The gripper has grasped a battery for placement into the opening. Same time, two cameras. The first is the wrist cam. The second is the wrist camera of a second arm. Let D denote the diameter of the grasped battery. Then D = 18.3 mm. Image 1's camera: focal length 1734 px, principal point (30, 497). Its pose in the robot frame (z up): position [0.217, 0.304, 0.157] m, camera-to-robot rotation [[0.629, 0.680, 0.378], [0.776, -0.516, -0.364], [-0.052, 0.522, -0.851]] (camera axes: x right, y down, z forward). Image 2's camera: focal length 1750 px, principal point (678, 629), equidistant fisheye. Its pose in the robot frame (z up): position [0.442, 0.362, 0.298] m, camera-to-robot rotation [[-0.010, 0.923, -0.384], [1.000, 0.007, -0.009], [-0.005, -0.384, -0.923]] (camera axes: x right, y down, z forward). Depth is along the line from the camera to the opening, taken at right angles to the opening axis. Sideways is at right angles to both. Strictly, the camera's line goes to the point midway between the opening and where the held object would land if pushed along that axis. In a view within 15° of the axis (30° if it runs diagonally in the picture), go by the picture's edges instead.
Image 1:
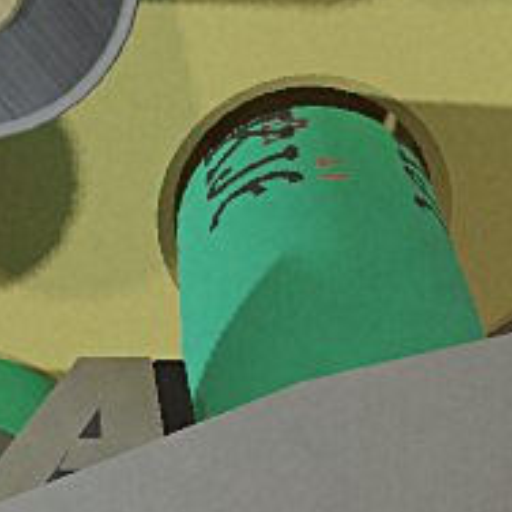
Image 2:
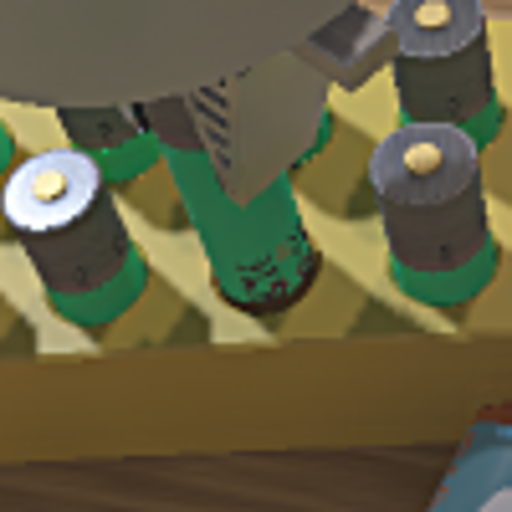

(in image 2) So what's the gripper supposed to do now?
It's lined up and straight, so slide it straight in.
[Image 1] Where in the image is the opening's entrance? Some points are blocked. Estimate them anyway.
(303, 217)
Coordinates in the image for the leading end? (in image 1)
(305, 227)
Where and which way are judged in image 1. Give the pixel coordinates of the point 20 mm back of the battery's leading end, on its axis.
(330, 357)
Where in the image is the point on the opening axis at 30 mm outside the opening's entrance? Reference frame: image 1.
(345, 417)
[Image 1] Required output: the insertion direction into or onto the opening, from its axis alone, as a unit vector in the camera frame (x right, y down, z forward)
[0.05, -0.52, 0.85]
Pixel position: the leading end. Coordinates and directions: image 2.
(263, 262)
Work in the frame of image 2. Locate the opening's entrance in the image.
(266, 268)
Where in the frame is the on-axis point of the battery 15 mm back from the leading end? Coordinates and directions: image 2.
(245, 214)
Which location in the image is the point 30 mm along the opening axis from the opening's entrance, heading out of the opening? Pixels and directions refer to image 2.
(230, 168)
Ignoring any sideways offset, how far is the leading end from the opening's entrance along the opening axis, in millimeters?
1.9 mm
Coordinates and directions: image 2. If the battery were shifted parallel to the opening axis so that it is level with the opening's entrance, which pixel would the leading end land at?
(266, 268)
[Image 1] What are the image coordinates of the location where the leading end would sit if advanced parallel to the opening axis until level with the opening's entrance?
(303, 217)
